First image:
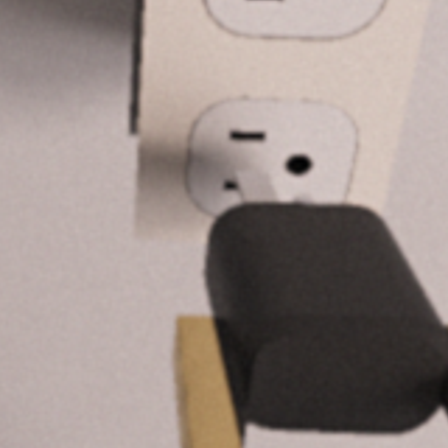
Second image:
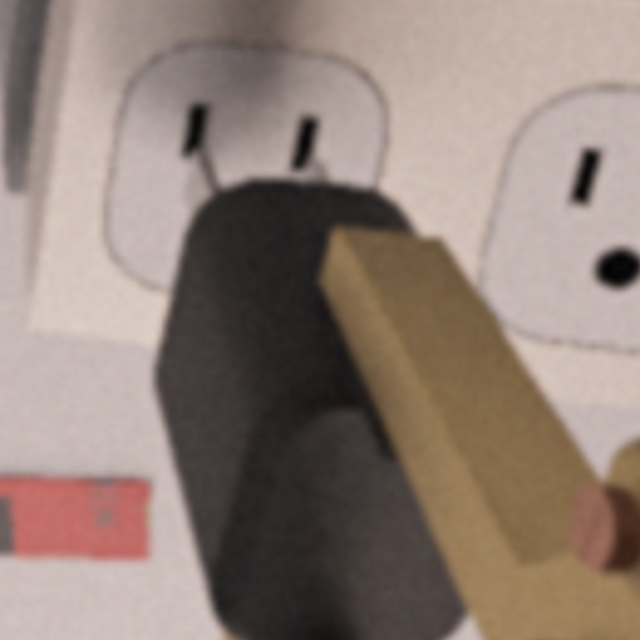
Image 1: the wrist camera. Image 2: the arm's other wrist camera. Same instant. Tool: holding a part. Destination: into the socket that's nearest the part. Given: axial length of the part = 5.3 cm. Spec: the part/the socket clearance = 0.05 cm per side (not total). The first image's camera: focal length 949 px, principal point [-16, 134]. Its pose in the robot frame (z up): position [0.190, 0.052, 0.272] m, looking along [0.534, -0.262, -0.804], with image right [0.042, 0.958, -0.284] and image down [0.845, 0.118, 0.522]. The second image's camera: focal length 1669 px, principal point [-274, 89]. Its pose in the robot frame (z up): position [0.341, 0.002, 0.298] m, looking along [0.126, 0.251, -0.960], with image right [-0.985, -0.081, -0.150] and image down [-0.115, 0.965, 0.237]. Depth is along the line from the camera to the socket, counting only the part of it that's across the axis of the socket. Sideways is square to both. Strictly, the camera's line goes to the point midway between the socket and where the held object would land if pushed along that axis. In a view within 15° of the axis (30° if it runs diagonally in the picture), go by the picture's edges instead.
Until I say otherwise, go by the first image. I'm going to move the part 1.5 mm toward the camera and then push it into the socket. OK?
Not yet. Swing the part's tail end 7 deg left and 4 deg away from the camera, pivoting on its tip. Then make that move, and slide it straight in.
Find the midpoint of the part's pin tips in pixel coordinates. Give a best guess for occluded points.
[273, 202]
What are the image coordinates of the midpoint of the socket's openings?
[269, 163]
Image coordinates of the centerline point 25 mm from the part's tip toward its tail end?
[301, 275]
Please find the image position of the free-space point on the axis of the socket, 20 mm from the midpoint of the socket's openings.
[278, 221]
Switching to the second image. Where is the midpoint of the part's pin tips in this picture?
[241, 216]
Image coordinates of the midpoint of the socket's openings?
[242, 177]
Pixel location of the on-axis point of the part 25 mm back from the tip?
[292, 345]
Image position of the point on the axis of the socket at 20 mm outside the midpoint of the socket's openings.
[265, 250]
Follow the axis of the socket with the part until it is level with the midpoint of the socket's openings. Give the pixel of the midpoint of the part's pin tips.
[229, 175]
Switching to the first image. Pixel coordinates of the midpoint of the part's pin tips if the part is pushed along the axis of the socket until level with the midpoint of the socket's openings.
[268, 169]
